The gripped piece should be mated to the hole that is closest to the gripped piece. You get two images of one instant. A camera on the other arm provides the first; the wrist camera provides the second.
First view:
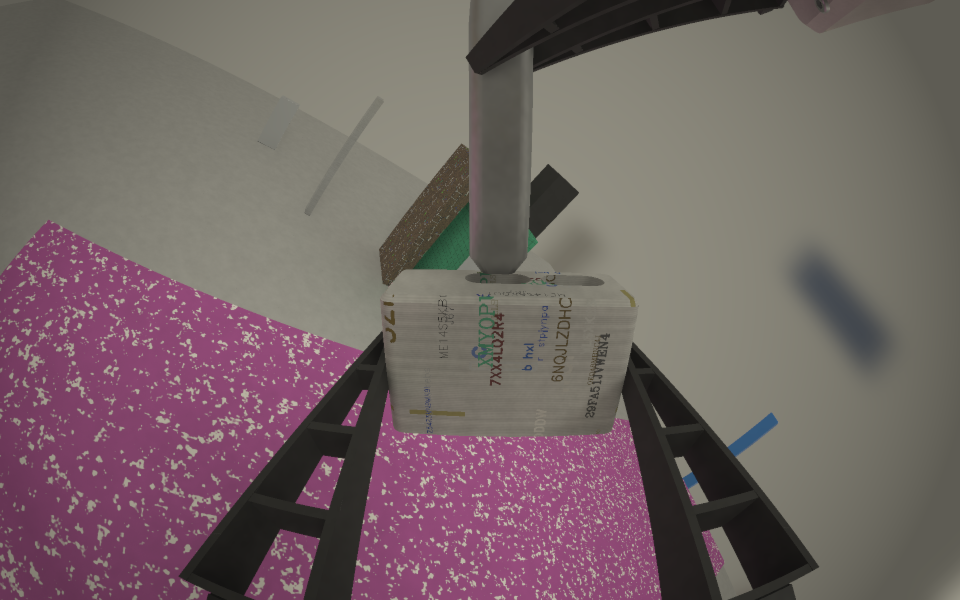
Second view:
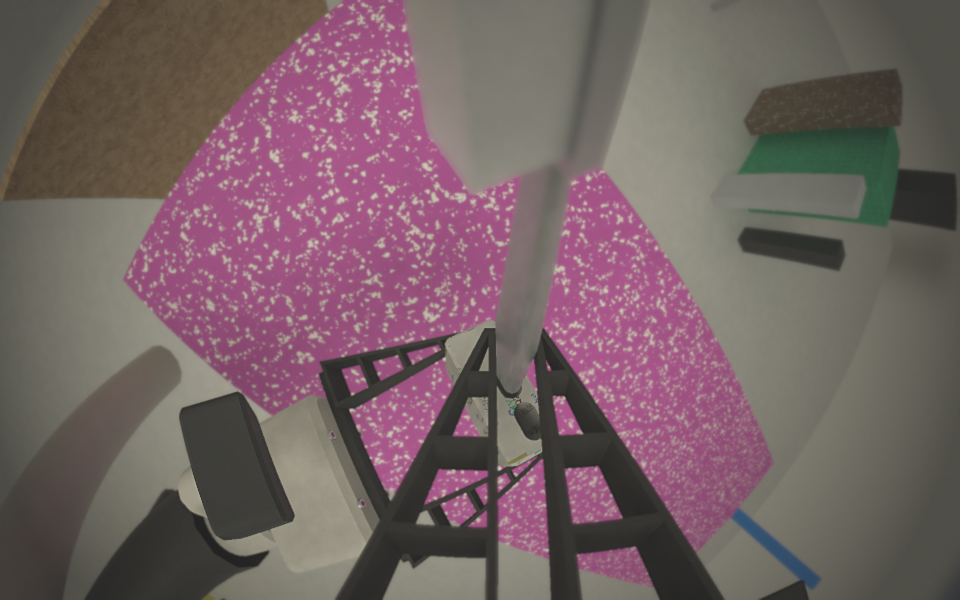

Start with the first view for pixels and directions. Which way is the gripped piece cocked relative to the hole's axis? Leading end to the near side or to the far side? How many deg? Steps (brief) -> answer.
If it were straight, the gripped piece would be seen about 75° from end-on
It's seen about 68° from end-on
Its tail end leans 75 - 68 = 7° to the near side, so its leading end points to the far side
=> 7° to the far side
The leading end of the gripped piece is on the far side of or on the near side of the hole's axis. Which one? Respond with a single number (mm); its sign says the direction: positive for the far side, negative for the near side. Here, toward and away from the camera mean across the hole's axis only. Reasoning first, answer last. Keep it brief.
The first view: leading end at [498, 271], hole at [497, 278]
The second view: leading end at [506, 378], hole at [506, 379]
Let g be the gap along the axis, d the offset away from the first view's camera, and s the offset to the right in the first view
s ≈ 0.0 mm
In the first view it looks 1.8 mm out along the axis: 0.96 g + 0.28 d = 1.8
In the second view it looks 0.5 mm out along the axis: 0.28 g + 0.82 d - 0.5 s = 0.5
Solving: g = 1.9 mm, d = 0.0 mm
=> 0.0
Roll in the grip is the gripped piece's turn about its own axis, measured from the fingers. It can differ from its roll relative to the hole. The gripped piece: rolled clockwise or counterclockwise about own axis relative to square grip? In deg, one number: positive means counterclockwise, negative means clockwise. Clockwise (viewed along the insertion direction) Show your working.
Across its leading end, its midline runs from [481, 270] to [515, 271]
Square in the fingers, that would run from [483, 267] to [513, 274]
So it's rolled about 28° counterclockwise
=> 28
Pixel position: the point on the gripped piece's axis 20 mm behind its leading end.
[499, 189]
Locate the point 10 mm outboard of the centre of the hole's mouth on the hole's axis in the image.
[499, 238]
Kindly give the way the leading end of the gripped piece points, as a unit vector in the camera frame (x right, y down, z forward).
[0.00, 0.90, 0.44]
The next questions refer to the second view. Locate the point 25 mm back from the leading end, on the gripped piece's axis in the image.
[510, 363]
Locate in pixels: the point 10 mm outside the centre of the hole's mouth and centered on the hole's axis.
[510, 373]
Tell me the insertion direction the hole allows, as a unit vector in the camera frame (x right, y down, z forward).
[-0.07, 0.45, 0.89]
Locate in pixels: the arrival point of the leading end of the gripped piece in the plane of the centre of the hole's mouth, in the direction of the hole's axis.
[506, 379]
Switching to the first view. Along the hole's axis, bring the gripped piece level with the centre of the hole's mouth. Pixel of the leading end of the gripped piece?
[497, 278]
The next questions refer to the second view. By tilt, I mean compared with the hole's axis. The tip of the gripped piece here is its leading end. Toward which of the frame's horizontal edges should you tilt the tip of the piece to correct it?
Toward the bottom edge
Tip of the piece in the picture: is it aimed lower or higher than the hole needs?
higher
